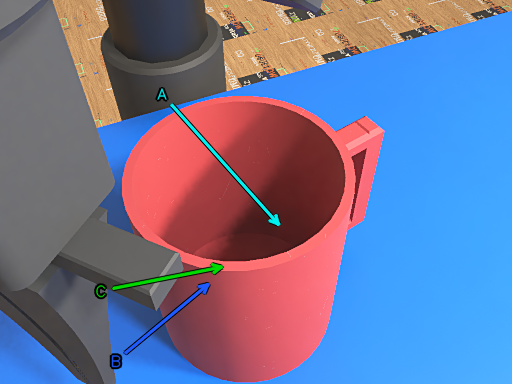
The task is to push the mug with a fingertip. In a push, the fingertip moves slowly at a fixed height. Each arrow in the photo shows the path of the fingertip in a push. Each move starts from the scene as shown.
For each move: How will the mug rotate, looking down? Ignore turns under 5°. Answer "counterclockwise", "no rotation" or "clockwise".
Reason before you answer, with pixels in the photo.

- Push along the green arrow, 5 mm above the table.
Center of mass: [255, 248]
Path: [113, 288] to [221, 267]
Looking along the push, its line passes 17 mm left of the center of mass.
Pushing on the left turns it clockwise.
Answer: clockwise

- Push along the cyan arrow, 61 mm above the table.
Center of mass: [255, 248]
Path: [171, 105] to [278, 224]
Looking along the push, its line passes 8 mm left of the center of mass.
Pushing on the left turns it clockwise.
Answer: clockwise
